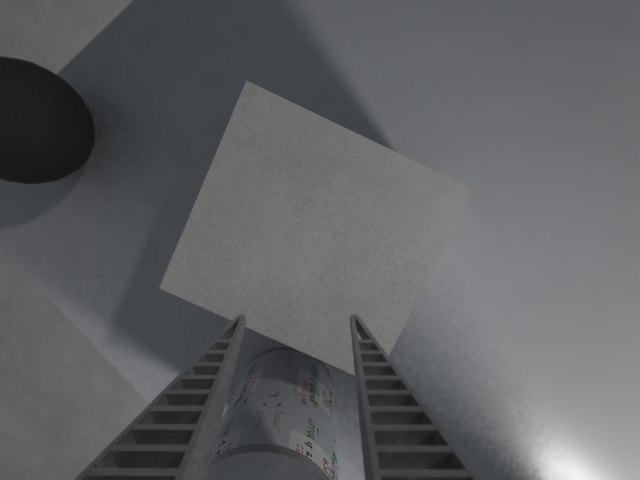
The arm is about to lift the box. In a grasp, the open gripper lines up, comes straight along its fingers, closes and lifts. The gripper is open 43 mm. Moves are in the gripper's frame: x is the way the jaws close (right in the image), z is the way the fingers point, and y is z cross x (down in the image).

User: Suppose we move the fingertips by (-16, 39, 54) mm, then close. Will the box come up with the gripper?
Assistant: No.

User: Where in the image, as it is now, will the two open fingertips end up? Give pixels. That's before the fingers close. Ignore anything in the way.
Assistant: (244, 311) and (314, 311)

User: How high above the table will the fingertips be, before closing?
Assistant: 51 mm

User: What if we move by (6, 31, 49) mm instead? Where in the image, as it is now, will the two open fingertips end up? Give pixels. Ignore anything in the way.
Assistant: (278, 306) and (352, 306)

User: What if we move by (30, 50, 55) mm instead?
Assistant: (320, 323) and (389, 323)
